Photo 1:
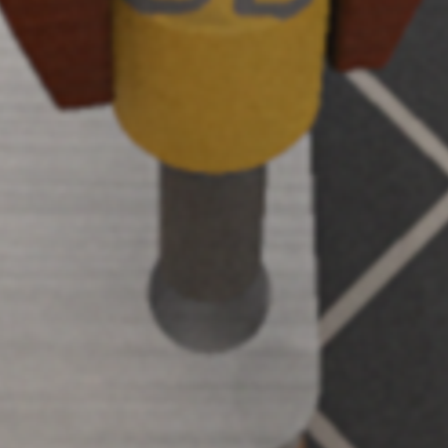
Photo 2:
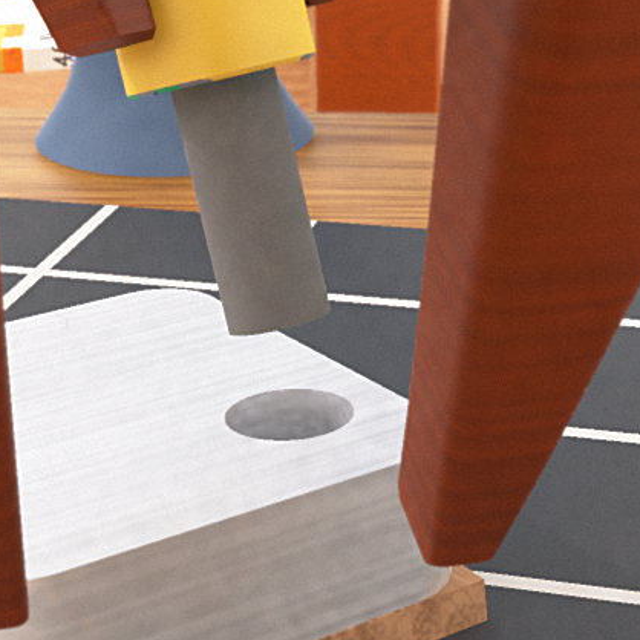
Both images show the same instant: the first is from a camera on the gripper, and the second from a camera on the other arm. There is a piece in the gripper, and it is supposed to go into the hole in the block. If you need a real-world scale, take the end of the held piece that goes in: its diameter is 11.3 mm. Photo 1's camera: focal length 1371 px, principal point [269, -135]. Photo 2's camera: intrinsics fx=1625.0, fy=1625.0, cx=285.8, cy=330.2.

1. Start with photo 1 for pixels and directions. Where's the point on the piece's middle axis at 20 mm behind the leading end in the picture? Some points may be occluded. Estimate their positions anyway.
[213, 137]
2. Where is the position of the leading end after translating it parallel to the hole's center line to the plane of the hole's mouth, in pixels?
[204, 294]
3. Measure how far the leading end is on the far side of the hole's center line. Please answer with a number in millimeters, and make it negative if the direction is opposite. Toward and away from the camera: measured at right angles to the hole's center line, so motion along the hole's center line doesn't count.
-1
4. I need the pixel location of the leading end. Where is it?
[210, 258]
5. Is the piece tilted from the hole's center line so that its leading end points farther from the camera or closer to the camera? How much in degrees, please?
13.4° closer
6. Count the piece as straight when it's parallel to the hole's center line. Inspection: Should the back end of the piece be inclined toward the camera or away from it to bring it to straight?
The back end should be inclined 13.4° toward the camera.
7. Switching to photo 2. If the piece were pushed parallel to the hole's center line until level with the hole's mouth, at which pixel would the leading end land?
[285, 416]
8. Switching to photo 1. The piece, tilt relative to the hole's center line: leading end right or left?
right
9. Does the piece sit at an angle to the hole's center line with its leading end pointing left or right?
right
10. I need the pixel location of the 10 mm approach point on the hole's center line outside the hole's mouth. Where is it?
[216, 258]
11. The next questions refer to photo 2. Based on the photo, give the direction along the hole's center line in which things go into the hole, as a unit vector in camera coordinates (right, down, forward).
[0.06, 0.94, 0.35]
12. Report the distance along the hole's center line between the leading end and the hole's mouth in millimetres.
11 mm
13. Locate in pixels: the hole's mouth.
[289, 413]
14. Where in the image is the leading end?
[279, 321]
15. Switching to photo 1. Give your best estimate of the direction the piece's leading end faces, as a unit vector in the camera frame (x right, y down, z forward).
[-0.04, 0.78, 0.62]
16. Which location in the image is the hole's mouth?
[209, 291]
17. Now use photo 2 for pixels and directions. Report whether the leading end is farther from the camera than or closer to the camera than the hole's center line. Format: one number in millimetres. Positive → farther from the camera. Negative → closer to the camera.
-1
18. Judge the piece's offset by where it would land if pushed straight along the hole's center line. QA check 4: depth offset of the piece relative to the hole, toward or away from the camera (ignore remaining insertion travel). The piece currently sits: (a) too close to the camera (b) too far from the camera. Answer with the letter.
a
